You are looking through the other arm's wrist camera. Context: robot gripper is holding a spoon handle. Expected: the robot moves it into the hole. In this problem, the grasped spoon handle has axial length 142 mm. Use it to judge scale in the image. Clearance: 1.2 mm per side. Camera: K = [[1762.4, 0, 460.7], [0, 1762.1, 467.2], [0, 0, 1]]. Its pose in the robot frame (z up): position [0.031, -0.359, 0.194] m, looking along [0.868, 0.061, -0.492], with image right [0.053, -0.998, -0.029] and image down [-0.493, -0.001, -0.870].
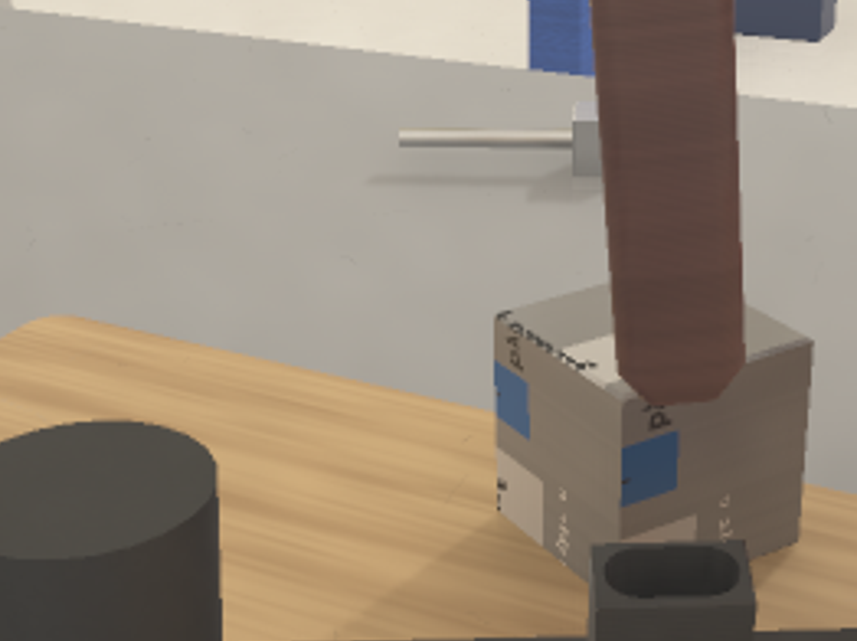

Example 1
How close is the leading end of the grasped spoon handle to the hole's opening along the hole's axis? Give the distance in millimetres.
26 mm
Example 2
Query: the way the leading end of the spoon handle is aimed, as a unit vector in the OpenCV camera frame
[0.11, 0.86, 0.50]
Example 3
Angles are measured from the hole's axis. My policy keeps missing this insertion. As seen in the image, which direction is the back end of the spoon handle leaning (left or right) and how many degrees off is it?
Left, 6 degrees
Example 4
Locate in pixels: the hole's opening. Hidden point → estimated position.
(672, 571)
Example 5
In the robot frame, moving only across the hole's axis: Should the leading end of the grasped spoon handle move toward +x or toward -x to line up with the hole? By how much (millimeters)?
-x, 2 mm
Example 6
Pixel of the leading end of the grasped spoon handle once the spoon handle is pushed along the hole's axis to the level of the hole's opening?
(671, 559)
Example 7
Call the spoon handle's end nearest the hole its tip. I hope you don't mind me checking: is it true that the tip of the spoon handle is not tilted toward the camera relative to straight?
No
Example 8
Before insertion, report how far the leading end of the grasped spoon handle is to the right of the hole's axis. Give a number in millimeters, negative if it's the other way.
0
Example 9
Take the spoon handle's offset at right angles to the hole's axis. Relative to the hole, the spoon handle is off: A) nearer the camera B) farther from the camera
B
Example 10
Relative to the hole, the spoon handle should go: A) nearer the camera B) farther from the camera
A
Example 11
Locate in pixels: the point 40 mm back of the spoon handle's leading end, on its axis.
(664, 56)
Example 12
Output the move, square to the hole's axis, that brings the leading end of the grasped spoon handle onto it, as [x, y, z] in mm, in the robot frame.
[-2.1, 0.0, -0.4]
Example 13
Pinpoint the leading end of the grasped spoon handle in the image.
(682, 395)
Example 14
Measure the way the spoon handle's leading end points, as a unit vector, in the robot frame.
[0.02, -0.08, -1.00]
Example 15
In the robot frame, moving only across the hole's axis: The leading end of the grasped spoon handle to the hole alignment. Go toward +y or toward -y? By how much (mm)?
0 mm
